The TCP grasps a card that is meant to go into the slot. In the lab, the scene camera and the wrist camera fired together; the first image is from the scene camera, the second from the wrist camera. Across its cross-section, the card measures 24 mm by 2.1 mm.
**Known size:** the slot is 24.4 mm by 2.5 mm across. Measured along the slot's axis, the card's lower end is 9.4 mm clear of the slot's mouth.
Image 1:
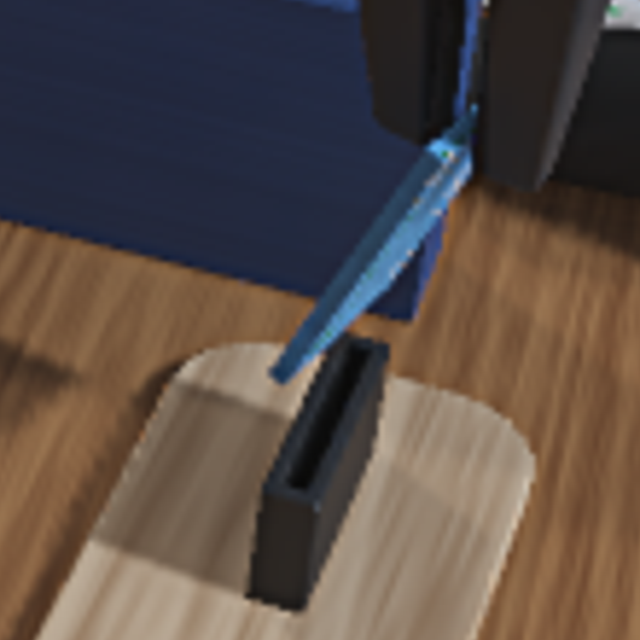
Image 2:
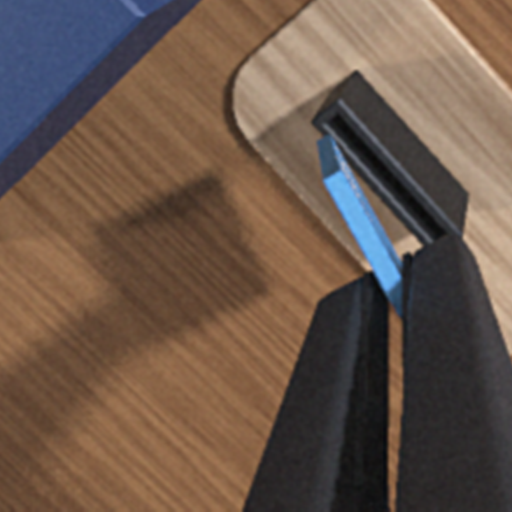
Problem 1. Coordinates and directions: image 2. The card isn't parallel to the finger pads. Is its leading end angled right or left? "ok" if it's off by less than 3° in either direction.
Left
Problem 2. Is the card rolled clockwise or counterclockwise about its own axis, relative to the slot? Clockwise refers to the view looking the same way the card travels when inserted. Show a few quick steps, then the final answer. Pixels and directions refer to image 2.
Across its leading end, its midline runs from (358, 217) to (372, 209)
Matched to the slot, that would run from (359, 218) to (371, 207)
So it's rolled about 12° clockwise
Final answer: Clockwise
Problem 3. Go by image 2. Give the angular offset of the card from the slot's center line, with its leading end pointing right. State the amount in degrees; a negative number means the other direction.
-9
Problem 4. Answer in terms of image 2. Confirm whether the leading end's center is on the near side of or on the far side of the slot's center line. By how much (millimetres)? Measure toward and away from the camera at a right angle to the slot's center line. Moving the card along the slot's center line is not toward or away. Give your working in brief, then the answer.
Image 2: leading end at (365, 213), slot at (386, 180)
Image 1: leading end at (327, 330), slot at (328, 413)
Let g be the gap along the axis, d the offset away from image 2's camera, and s the offset to the right in image 2
s ≈ -1.2 mm
In image 2 it looks 5.1 mm out along the axis: 0.46 g + 0.89 d + 0.01 s = 5.1
In image 1 it looks 7.9 mm out along the axis: 0.79 g - 0.19 d - 0.58 s = 7.9
Solving: g = 9.3 mm, d = 0.9 mm
Final answer: Far side, 0.9 mm
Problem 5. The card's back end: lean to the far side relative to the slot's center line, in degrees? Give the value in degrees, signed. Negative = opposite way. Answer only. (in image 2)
-20
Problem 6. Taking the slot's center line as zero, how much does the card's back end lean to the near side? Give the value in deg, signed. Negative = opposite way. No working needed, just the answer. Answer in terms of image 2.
20
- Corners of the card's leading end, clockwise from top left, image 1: (266, 374), (370, 275), (386, 289), (282, 388)
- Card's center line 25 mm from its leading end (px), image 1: (451, 158)
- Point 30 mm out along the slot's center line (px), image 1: (365, 166)
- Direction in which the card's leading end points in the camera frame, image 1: [-0.47, 0.76, 0.45]
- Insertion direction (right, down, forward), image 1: [-0.11, 0.90, 0.43]
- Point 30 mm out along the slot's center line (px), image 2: (344, 296)
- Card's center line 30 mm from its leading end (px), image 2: (388, 273)
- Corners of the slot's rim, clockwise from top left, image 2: (325, 124), (337, 114), (447, 235), (434, 245)
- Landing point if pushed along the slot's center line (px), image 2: (377, 182)
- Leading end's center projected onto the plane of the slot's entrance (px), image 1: (316, 406)
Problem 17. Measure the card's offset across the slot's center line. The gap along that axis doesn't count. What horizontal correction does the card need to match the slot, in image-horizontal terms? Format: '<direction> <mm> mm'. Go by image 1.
right 1.3 mm
